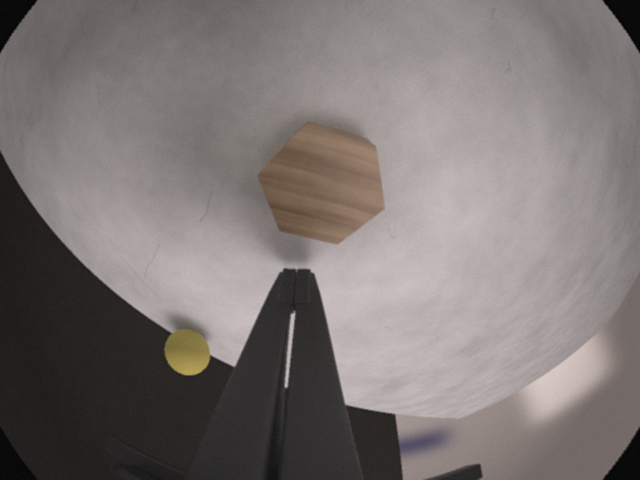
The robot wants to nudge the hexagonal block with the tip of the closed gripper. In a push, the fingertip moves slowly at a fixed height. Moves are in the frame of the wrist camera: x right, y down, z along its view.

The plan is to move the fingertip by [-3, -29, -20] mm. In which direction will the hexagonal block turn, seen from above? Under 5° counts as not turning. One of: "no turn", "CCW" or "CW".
CW
